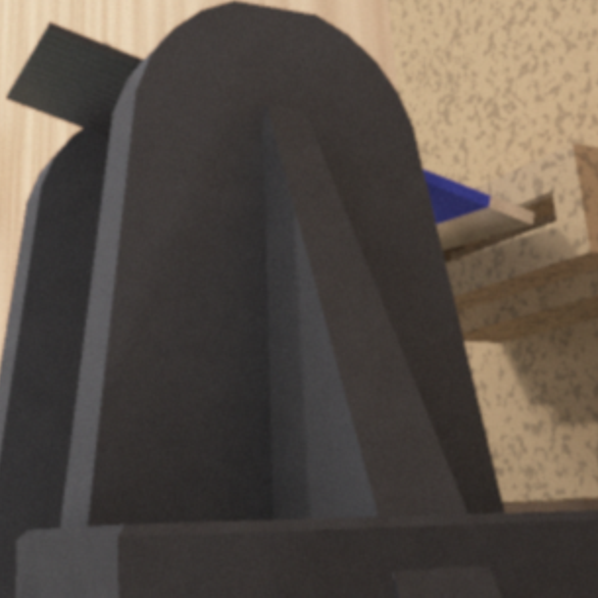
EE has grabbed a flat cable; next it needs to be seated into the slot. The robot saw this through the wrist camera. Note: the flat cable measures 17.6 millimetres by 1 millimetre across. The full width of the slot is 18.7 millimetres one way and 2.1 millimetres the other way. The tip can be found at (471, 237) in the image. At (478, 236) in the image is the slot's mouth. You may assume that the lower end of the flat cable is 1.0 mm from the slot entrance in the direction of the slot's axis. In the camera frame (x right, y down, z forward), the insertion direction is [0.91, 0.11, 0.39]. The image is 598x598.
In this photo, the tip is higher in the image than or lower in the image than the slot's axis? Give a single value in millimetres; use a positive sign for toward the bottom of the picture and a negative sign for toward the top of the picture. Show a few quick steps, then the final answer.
Tip at (471, 237), slot at (478, 236)
Gap along the axis ≈ 1.0 mm
Pushed straight in, it lands at (481, 238)
Its miss has a component of 0.9 px toward the bottom of the picture
Scale that way ≈ 11.64 px/mm
Offset = 0.9 / 11.64 = 0.1 mm
=> 0.1
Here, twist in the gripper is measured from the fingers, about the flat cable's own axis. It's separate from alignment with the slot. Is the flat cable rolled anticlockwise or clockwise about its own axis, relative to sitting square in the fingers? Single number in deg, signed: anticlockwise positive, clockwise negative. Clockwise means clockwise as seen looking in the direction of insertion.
-6
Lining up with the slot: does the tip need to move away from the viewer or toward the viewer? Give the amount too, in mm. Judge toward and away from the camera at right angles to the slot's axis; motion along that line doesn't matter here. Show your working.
Tip at (471, 237), slot at (478, 236)
Gap along the axis ≈ 1.0 mm
Pushed straight in, it lands at (481, 238)
Its miss has a component of 2.5 px toward the viewer
Scale that way ≈ 7.35 px/mm
Offset = 2.5 / 7.35 = 0.3 mm
=> 0.3 mm away
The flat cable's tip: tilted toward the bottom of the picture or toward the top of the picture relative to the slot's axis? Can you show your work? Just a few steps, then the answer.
Tip at (471, 237)
30 mm back along its center line: (150, 112)
If it were straight, that would be at (144, 208)
The difference has a component of 98.2 px toward the top of the picture
At about 12.93 px/mm, that's 98.2 / 12.93 = 7.6 mm
Its tail end leans asin(7.6 / 30) = 15° that way, so its tip points toward the bottom of the picture
=> Down
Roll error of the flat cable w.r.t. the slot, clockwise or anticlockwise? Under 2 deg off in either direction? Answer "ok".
Clockwise
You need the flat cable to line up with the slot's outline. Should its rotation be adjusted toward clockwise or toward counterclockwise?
It should be adjusted toward counterclockwise.
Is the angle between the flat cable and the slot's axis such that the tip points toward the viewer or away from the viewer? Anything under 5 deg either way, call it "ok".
Toward
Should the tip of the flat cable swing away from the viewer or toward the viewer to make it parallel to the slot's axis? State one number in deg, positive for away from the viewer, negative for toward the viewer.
8
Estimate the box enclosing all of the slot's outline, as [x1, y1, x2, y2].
[415, 195, 554, 272]
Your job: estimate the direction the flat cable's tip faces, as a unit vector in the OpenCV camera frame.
[0.91, 0.36, 0.22]
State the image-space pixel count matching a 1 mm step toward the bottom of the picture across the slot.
11.6
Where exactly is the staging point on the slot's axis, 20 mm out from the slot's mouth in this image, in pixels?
(273, 218)
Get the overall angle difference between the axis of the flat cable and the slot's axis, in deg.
17
